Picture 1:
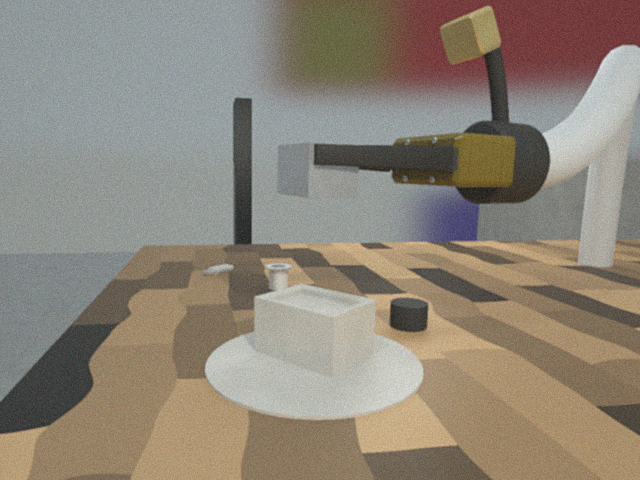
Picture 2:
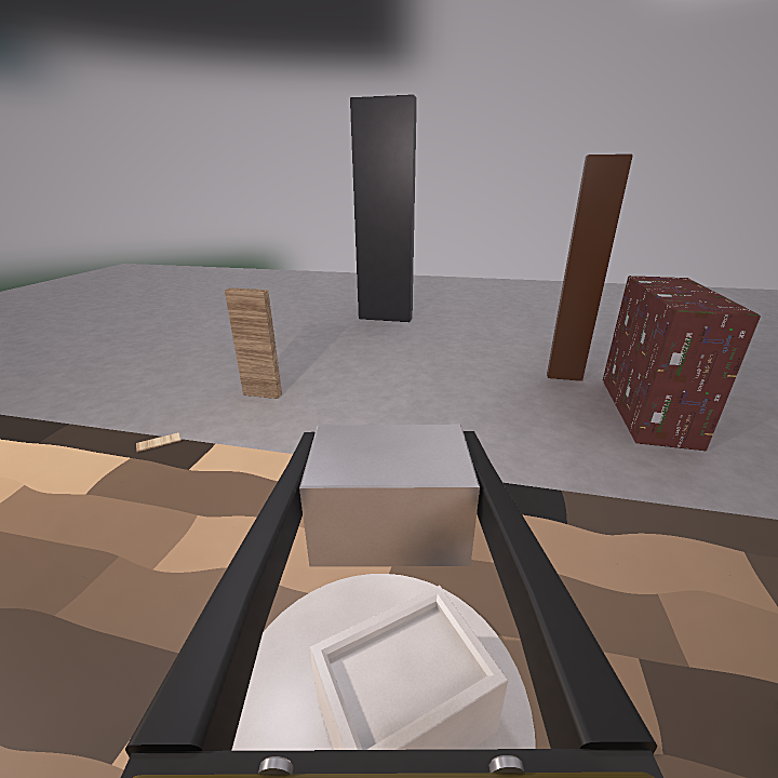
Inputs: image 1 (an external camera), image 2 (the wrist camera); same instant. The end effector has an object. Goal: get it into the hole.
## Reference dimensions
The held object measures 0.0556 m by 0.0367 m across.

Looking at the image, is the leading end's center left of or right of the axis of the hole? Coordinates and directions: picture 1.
left
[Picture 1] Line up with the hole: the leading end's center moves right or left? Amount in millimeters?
right, 1 mm
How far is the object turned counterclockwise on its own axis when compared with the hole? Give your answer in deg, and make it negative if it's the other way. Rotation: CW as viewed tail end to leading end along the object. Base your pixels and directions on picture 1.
-27.0
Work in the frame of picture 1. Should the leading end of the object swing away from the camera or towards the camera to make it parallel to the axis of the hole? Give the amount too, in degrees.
0.0 degrees
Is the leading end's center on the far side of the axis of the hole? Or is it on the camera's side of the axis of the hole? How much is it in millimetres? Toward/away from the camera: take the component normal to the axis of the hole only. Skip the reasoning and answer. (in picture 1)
camera's side, 8 mm
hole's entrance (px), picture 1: [315, 298]
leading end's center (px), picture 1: [315, 195]
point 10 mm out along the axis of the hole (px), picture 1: [315, 285]
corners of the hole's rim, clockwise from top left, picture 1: [266, 296], [301, 286], [364, 299], [331, 312]
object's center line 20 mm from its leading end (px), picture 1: [316, 166]
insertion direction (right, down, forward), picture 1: [-0.02, 0.99, 0.15]
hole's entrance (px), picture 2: [405, 662]
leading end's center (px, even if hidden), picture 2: [389, 528]
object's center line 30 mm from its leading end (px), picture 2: [389, 464]
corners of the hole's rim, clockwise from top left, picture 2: [326, 652], [436, 598], [487, 673], [363, 749]
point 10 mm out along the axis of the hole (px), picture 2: [405, 648]
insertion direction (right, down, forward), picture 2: [0.01, 0.89, 0.45]
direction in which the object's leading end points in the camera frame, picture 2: [0.01, 0.89, 0.45]
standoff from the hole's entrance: 78 mm
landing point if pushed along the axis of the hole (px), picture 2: [390, 652]
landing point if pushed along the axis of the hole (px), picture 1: [313, 301]
